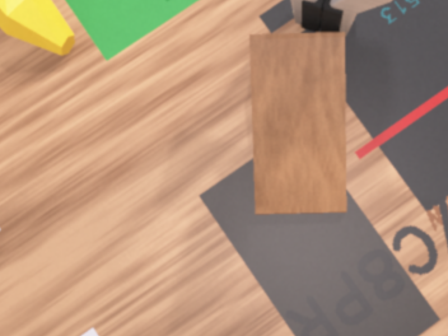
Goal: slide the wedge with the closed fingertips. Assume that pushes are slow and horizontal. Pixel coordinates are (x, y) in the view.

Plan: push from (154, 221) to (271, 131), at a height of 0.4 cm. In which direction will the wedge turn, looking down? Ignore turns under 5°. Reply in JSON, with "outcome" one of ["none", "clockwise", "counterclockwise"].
{"outcome": "counterclockwise"}
